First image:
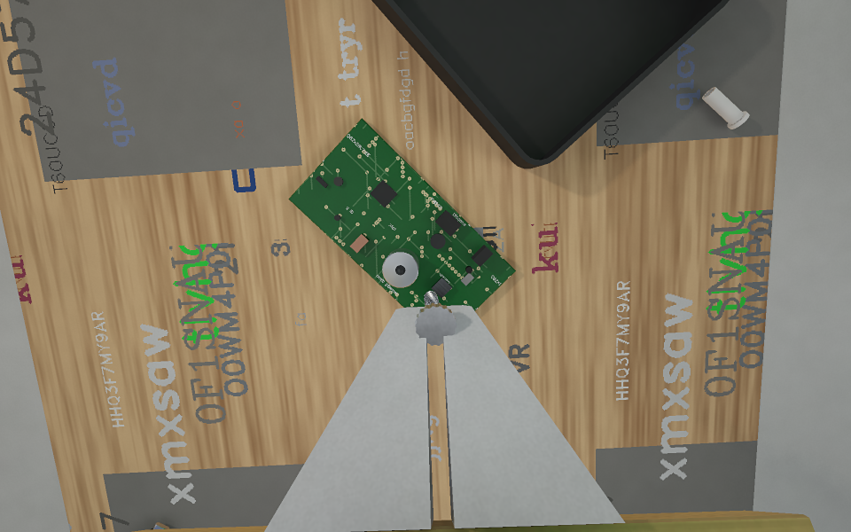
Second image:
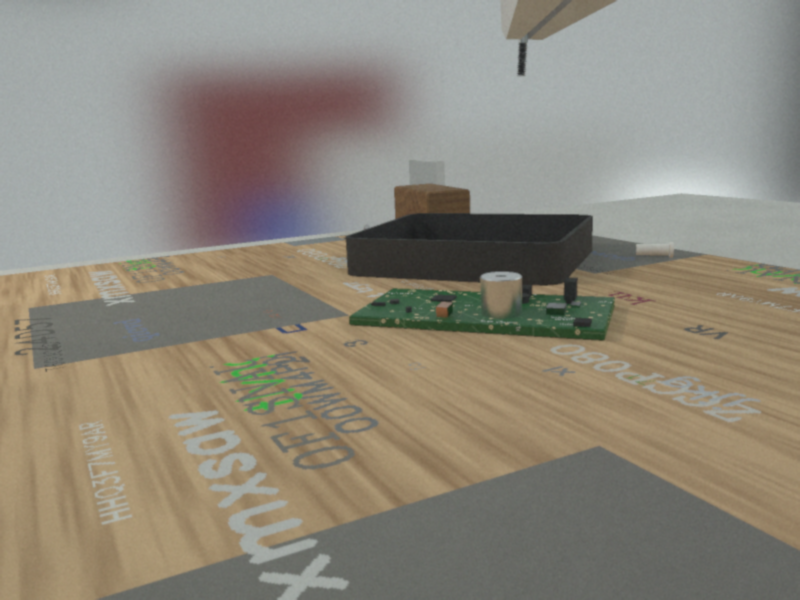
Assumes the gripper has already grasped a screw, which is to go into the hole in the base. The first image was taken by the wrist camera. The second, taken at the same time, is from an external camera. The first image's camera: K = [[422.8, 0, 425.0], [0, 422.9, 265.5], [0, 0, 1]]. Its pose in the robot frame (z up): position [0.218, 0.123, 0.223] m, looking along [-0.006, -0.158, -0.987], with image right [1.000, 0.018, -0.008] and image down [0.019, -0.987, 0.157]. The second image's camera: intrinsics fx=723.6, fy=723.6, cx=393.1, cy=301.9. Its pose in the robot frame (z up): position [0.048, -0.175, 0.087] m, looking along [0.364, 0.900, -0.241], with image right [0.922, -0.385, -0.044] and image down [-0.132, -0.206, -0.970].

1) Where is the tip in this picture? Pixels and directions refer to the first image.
(430, 297)
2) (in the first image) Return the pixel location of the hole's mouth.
(400, 270)
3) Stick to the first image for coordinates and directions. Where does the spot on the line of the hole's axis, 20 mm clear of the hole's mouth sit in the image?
(397, 277)
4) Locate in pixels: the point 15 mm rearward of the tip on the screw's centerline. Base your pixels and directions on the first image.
(433, 313)
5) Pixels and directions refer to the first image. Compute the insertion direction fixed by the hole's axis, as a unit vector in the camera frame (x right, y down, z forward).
[0.01, -0.16, 0.99]
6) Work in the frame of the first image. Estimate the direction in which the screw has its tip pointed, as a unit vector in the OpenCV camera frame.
[-0.04, -0.19, 0.98]
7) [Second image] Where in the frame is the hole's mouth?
(500, 275)
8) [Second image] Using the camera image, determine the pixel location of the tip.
(521, 76)
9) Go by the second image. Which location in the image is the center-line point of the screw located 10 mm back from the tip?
(522, 50)
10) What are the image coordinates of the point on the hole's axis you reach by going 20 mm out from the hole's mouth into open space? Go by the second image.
(500, 229)
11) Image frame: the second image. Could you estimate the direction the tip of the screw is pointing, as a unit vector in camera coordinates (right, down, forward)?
[-0.01, 0.97, 0.25]
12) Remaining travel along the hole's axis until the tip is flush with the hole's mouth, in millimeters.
82 mm
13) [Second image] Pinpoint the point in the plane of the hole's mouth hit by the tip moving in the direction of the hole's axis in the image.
(521, 269)
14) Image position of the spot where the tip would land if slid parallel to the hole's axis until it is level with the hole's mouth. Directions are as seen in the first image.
(430, 257)
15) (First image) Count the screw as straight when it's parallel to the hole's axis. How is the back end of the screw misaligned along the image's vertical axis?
Tilted down
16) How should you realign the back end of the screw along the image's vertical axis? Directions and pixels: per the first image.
Tilt it up
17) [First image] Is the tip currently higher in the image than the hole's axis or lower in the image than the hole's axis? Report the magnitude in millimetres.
6 mm higher
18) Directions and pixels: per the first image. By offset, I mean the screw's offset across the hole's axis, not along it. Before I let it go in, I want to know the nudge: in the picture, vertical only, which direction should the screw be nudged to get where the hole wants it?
Down
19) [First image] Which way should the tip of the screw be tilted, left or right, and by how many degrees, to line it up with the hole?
Right, 3 degrees
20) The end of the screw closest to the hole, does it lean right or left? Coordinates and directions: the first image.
It leans left.
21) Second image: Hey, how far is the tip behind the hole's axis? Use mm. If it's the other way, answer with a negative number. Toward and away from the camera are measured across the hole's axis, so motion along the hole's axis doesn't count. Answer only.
+13
